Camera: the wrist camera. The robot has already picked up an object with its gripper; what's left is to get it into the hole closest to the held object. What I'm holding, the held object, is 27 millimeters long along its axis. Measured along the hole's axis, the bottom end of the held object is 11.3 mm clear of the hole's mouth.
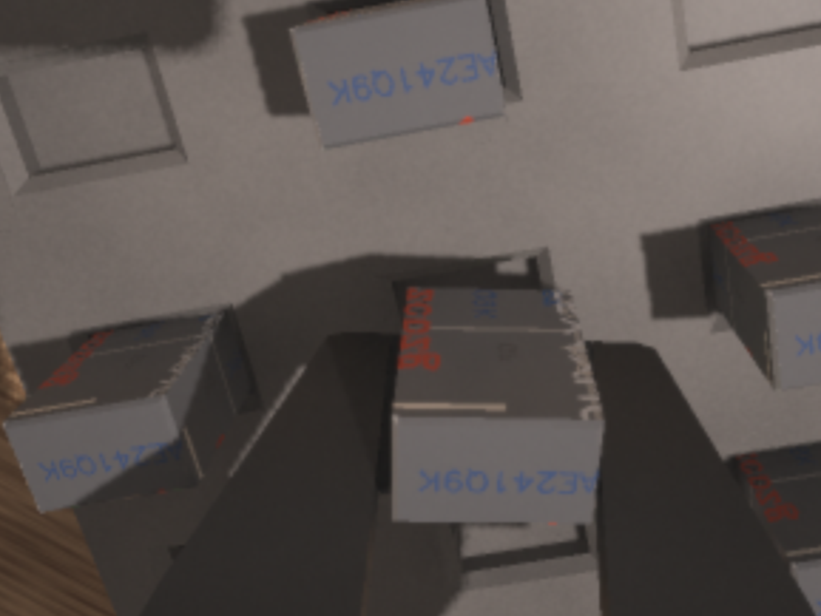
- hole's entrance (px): (472,318)
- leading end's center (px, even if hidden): (487,331)
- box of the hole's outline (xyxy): [389, 261, 552, 372]
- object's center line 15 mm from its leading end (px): (491,400)
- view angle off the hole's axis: 25°
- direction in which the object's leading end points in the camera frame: [-0.03, -0.39, 0.92]
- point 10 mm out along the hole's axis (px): (471,349)
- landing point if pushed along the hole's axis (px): (486,297)
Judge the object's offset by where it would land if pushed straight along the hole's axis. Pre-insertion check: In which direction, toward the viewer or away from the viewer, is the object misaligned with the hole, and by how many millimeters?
Toward the viewer, 3.5 mm
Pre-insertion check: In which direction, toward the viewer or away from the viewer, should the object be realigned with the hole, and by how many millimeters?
Away from the viewer, 3.5 mm
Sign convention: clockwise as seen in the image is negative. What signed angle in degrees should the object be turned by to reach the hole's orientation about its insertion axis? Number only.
13
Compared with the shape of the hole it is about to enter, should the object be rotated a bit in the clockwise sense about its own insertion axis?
No
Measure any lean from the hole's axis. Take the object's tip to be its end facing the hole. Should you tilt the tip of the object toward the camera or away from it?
away
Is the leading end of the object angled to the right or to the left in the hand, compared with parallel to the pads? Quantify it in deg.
left, 2°
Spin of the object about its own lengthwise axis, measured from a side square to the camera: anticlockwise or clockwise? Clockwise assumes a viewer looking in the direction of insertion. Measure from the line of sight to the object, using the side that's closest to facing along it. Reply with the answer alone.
clockwise
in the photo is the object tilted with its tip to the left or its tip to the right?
left
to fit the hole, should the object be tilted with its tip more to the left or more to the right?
right
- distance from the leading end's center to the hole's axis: 4.0 mm
